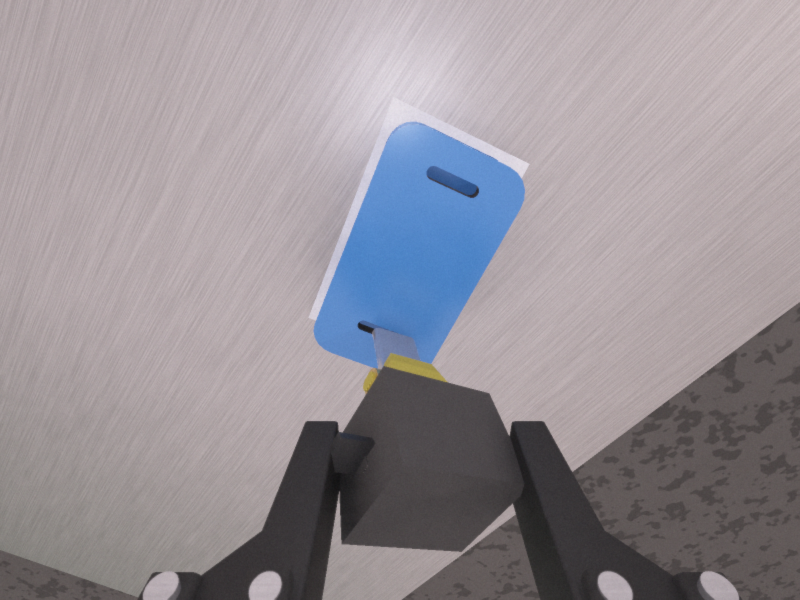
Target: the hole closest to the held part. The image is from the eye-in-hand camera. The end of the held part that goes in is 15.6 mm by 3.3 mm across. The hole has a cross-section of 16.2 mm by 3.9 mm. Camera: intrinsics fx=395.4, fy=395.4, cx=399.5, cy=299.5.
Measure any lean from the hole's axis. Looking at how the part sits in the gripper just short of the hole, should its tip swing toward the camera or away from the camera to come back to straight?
Its tip should swing 7° away from the camera.
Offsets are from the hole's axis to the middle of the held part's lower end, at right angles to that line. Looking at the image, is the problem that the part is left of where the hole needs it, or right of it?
It's right of it.
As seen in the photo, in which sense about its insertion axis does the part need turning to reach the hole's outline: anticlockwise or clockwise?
anticlockwise
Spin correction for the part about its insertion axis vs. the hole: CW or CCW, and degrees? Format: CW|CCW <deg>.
CCW 3
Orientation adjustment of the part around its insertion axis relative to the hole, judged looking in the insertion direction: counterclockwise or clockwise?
counterclockwise
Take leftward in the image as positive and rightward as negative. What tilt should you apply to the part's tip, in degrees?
-10°
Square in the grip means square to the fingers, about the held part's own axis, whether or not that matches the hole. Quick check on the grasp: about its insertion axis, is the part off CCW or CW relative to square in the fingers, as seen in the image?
CW
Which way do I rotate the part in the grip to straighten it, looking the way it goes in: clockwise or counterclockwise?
counterclockwise
